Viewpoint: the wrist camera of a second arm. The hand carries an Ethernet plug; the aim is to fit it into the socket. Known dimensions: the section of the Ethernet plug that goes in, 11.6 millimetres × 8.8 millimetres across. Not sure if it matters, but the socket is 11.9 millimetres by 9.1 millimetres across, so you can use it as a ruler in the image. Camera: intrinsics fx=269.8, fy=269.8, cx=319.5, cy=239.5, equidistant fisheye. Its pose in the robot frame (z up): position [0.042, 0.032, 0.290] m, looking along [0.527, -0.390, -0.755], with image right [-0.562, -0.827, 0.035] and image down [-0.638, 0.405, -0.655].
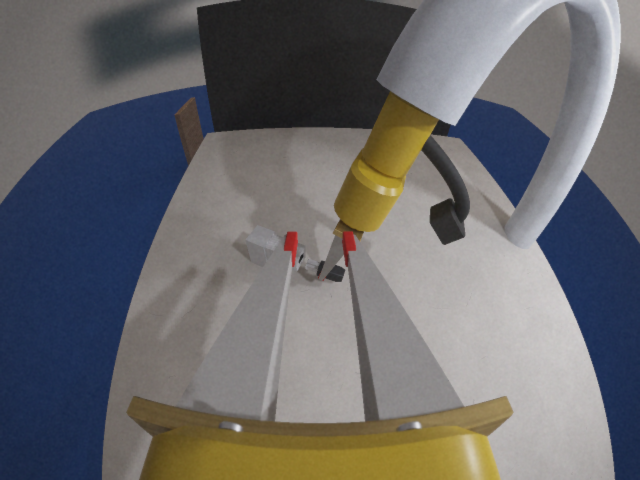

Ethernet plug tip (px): [306, 263]
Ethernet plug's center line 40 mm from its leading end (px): [338, 274]
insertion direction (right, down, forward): [-0.91, -0.33, 0.25]
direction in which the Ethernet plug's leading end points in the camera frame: [-0.95, -0.31, 0.10]
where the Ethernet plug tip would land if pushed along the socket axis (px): [301, 261]
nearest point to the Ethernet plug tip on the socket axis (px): [307, 260]
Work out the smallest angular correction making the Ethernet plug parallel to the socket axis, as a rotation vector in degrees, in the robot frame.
[-3, 5, -7]
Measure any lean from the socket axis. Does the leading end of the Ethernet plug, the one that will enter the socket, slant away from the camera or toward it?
toward
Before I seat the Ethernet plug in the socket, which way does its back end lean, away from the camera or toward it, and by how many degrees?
Away from the camera, by 8 degrees.
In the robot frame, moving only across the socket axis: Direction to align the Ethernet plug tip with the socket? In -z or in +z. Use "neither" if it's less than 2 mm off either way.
+z
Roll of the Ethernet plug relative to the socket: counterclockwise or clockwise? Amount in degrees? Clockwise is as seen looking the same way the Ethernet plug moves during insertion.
Can't tell exactly from this view: somewhere between 17° clockwise and 32° counterclockwise. I'd look again from closer, or from another side.
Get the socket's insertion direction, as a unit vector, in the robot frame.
[0.85, 0.52, 0.00]
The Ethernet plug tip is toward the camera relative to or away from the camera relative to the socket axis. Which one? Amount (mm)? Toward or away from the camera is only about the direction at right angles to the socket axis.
Can't tell exactly from this view: somewhere between 1.0 mm toward and 16.0 mm away. I'd look again from closer, or from another side.
